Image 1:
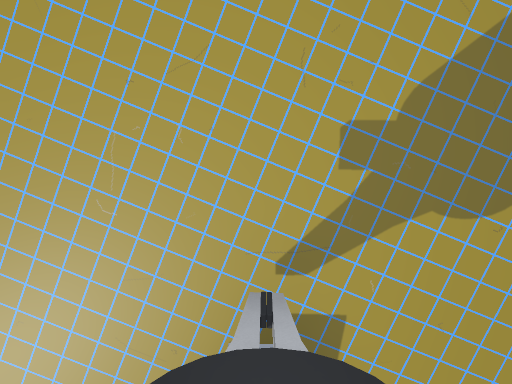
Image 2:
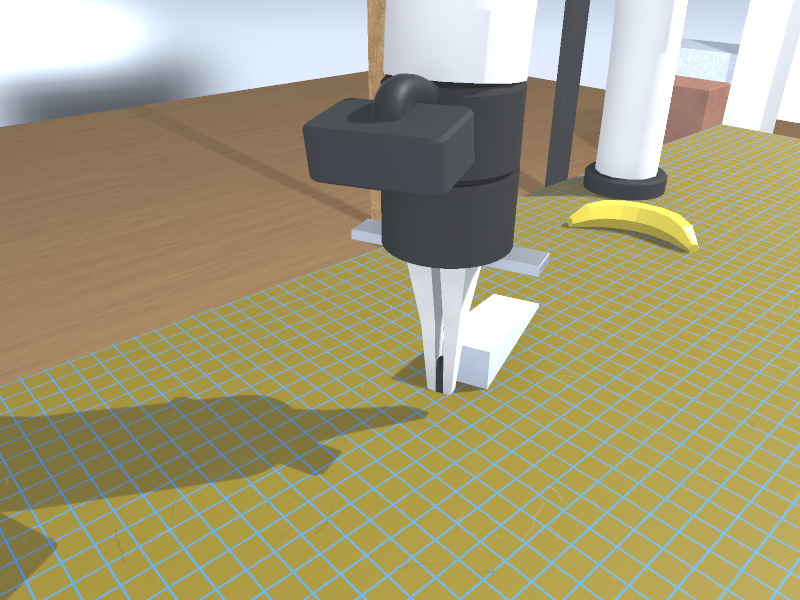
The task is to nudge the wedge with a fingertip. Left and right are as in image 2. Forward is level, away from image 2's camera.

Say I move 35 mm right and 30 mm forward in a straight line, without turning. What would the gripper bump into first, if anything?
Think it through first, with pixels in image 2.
Path of the gripper's tip: (441, 390) to (493, 362)
Height above the table: 14 mm to 14 mm
After 31 mm, a finger hits the wedge at (477, 348).
Answer: The wedge
